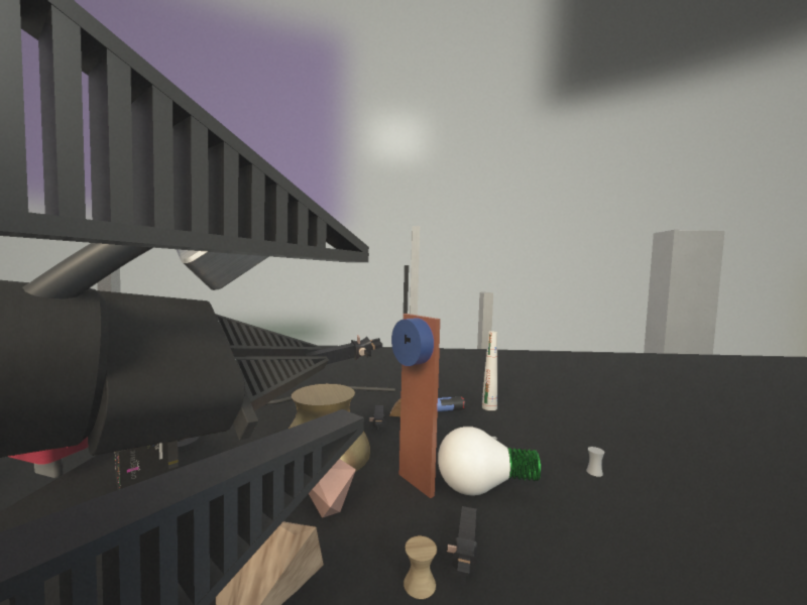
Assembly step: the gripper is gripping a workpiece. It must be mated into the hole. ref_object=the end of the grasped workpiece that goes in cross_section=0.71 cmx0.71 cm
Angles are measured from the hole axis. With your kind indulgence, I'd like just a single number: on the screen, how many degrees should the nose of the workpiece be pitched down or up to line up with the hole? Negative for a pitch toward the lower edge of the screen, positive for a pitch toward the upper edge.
-6°
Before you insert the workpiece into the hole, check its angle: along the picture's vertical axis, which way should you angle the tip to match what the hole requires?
Down
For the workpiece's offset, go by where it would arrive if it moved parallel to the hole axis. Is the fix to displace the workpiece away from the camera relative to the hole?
No
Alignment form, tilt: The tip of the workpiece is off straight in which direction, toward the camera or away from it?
The tip is off straight by 13° toward the camera.
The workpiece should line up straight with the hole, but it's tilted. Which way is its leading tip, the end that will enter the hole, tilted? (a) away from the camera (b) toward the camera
b
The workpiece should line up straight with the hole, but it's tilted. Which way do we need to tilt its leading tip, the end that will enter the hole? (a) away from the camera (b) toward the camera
a
